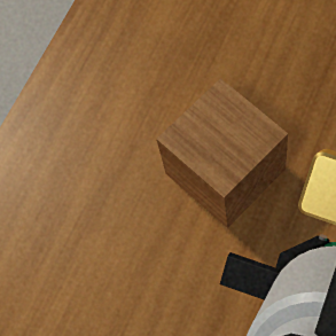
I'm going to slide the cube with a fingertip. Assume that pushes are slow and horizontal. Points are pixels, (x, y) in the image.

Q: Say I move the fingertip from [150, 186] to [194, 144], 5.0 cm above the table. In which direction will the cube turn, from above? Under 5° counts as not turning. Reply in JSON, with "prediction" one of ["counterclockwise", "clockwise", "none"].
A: {"prediction": "clockwise"}
